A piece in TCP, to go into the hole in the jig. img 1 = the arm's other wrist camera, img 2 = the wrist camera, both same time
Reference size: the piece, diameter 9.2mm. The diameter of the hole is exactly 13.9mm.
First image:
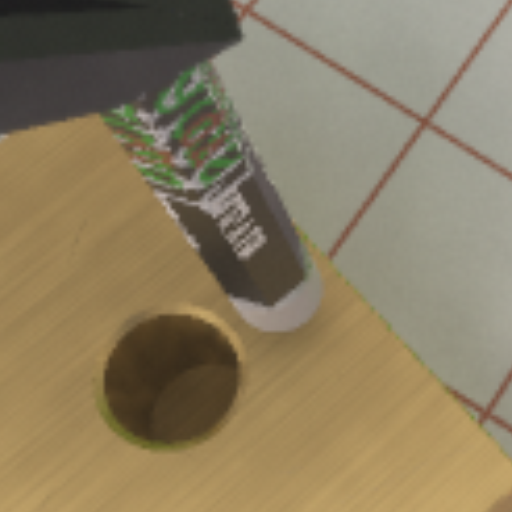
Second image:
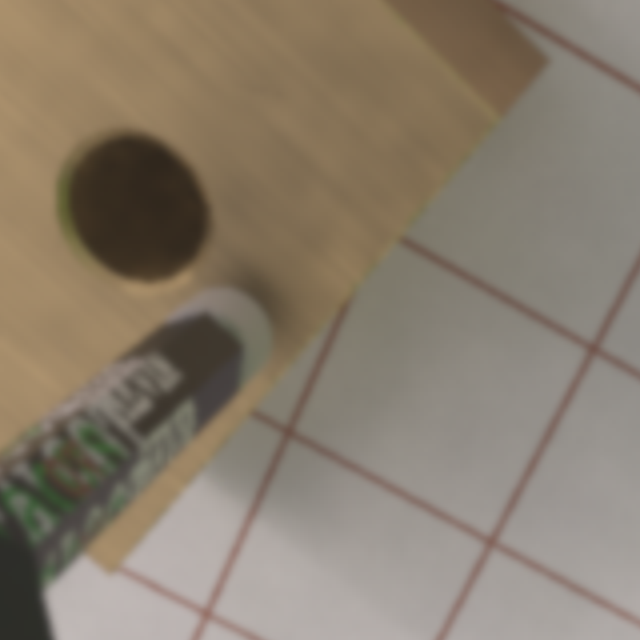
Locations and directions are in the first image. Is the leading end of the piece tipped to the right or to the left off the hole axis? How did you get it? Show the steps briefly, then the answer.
Leading end at [279, 292]
50 mm back along its center line: [185, 134]
If it were straight, that would be at [218, 159]
The difference has a component of 35.5 px to the left
At about 12.73 px/mm, that's 35.5 / 12.73 = 2.8 mm
Its back end leans asin(2.8 / 50) = 3° that way, so its leading end points to the right
Final answer: Right
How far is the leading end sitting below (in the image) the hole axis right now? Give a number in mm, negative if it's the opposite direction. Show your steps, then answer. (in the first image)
Leading end at [279, 292], hole at [170, 376]
Gap along the axis ≈ 3.3 mm
Pushed straight in, it lands at [282, 298]
Its miss has a component of 81.7 px toward the top of the picture
Scale that way ≈ 9.28 px/mm
Offset = 81.7 / 9.28 = 8.8 mm
Final answer: -8.8
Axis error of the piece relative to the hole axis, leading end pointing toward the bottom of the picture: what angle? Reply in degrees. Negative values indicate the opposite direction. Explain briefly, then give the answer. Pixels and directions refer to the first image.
Leading end at [279, 292]
50 mm back along its center line: [185, 134]
If it were straight, that would be at [218, 159]
The difference has a component of 23.7 px toward the top of the picture
At about 11.84 px/mm, that's 23.7 / 11.84 = 2.0 mm
Its back end leans asin(2.0 / 50) = 2° that way, so its leading end points toward the bottom of the picture
Final answer: 2
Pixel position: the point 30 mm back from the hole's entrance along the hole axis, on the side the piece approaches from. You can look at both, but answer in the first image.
[119, 319]
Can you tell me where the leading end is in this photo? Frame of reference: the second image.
[228, 333]
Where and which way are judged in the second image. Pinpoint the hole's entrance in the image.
[134, 213]
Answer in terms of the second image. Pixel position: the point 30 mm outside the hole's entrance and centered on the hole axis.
[22, 293]
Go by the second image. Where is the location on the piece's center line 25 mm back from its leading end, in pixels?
[158, 396]
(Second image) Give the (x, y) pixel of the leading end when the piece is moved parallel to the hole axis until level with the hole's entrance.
[237, 324]
